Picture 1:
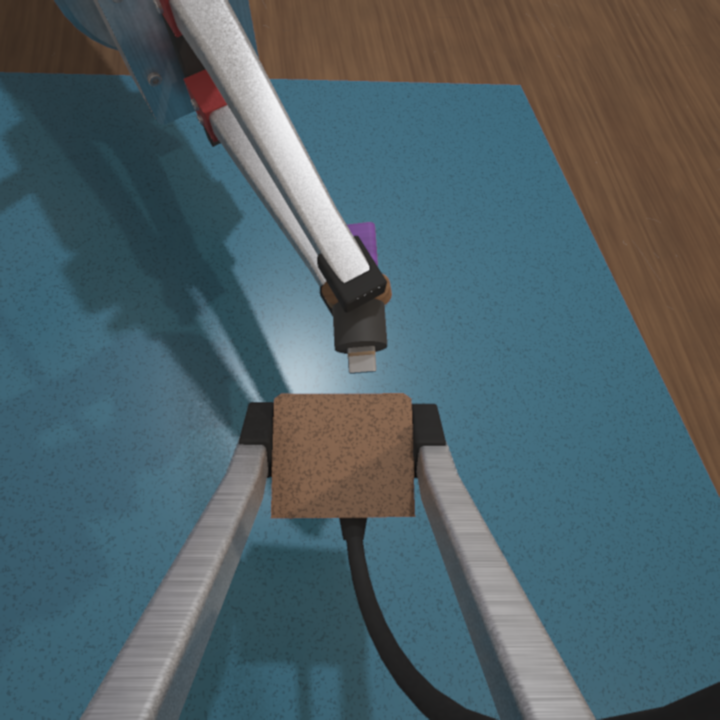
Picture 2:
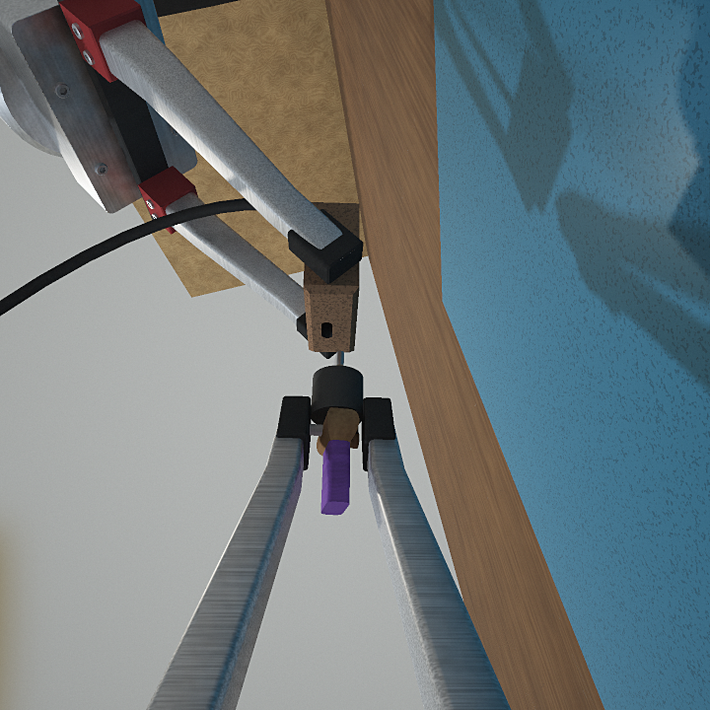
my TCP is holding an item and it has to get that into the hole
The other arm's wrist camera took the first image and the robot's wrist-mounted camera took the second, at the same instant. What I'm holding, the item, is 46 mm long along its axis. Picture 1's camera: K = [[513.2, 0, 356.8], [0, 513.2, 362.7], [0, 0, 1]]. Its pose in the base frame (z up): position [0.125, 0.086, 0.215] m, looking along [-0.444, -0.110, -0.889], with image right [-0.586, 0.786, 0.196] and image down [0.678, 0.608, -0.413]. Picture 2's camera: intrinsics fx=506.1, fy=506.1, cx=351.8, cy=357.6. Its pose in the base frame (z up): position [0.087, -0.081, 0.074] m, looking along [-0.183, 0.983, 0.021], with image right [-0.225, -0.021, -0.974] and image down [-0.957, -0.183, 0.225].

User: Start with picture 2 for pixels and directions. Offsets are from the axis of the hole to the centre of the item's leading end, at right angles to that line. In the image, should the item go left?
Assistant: Yes
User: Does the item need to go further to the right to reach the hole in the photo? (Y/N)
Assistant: N
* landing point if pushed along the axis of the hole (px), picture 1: (362, 398)
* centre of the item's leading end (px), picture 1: (362, 372)
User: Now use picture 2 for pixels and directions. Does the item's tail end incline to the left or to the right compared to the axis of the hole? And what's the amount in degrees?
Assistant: 0°
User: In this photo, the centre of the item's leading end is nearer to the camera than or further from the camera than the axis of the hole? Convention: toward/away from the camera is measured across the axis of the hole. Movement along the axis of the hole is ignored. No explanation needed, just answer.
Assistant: further
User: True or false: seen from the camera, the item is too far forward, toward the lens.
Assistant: False
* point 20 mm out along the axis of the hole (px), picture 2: (324, 389)
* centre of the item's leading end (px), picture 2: (338, 357)
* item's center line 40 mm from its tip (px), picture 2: (335, 485)
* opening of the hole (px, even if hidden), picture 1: (352, 396)
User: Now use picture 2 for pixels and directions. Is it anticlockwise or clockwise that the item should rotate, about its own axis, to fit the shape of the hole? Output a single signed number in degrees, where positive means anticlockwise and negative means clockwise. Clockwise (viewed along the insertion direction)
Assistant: 10
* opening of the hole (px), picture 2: (326, 330)
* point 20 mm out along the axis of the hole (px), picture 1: (352, 328)
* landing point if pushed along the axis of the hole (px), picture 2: (339, 335)
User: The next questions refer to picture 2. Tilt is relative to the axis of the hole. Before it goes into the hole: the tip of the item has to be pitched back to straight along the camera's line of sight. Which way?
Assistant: Toward the lens
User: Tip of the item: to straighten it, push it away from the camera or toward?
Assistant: Toward
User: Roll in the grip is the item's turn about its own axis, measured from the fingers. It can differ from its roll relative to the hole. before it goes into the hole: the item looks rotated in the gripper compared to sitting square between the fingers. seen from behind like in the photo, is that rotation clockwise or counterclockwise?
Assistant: clockwise
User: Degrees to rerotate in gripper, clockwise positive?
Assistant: -10°
